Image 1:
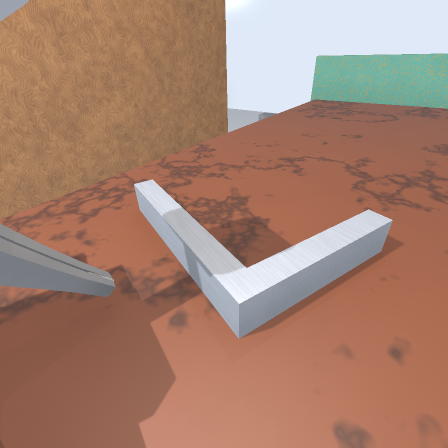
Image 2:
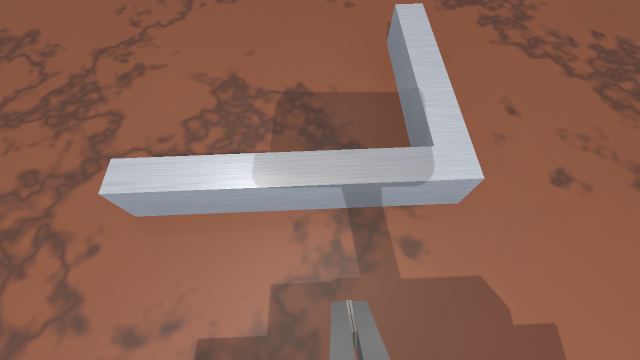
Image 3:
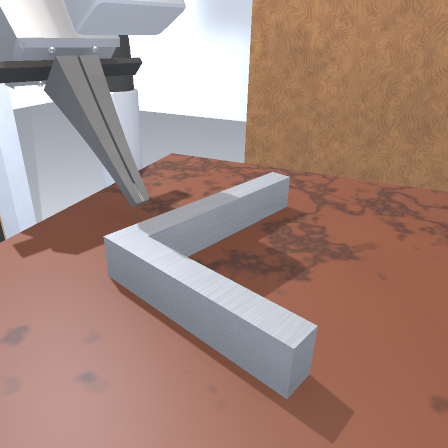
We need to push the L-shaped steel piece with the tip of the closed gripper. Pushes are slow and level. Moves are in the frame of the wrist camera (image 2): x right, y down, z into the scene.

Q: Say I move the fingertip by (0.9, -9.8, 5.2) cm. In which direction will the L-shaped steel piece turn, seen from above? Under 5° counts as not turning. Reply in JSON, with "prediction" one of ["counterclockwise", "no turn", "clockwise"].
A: {"prediction": "no turn"}

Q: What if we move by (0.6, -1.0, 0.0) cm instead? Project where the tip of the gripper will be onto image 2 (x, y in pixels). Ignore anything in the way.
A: (364, 280)

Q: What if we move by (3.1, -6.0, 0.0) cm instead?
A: (429, 149)
